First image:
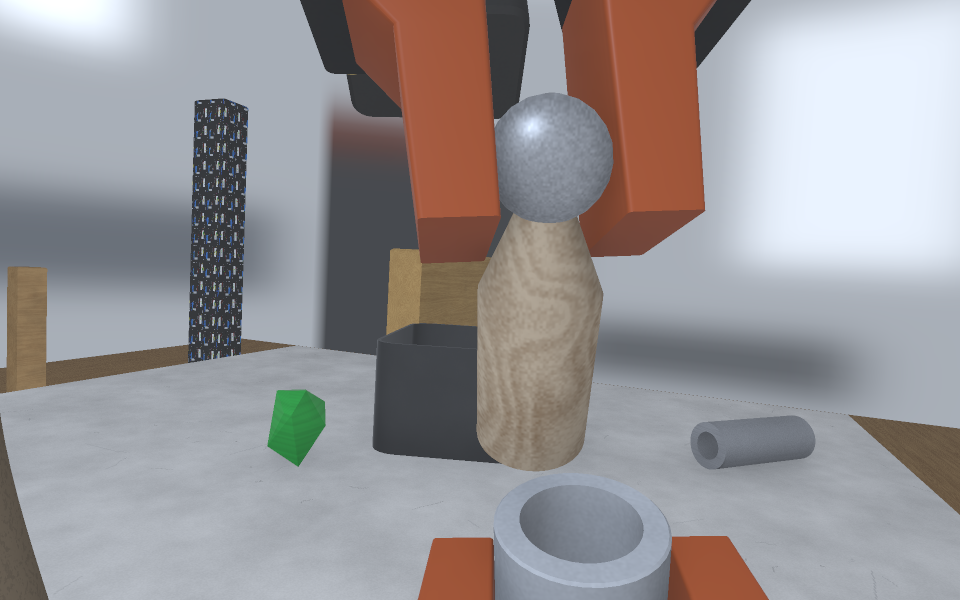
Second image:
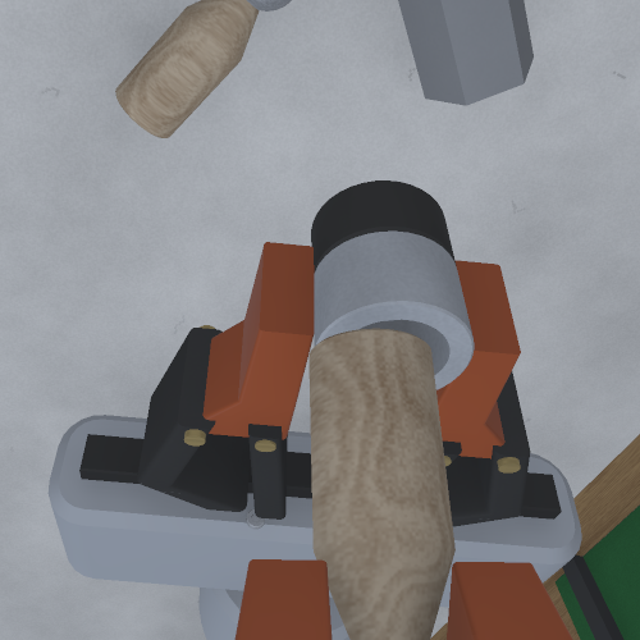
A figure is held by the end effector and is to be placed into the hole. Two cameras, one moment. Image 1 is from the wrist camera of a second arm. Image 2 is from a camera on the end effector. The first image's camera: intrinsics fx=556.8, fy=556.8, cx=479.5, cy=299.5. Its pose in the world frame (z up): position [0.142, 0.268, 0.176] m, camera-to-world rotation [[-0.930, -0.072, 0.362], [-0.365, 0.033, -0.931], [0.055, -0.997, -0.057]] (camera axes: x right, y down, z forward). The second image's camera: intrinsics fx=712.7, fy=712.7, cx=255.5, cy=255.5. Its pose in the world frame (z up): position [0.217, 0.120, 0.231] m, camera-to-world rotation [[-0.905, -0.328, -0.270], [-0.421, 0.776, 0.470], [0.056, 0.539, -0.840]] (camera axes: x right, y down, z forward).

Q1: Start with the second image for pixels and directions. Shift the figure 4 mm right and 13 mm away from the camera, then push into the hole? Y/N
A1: No. Tilt the figure's rear end 14.2 degrees towards the camera, pivoting on its leading end. Then make that move, and guide it straight in.
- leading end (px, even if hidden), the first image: (530, 433)
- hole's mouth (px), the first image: (580, 520)
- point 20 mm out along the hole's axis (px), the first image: (583, 403)
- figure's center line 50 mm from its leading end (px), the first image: (550, 142)
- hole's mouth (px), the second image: (393, 355)
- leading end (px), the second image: (369, 353)
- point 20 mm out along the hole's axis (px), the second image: (406, 459)
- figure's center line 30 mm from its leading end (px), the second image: (384, 564)
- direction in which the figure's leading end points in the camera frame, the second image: [0.02, -0.85, 0.53]
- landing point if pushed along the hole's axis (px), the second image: (365, 309)
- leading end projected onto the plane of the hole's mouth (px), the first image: (530, 479)

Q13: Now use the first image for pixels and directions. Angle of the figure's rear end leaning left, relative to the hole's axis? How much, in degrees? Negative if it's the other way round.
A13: -3.7

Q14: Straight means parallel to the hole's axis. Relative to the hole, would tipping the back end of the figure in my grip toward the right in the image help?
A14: No

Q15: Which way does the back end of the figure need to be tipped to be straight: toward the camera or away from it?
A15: The back end needs to be tipped away from the camera.
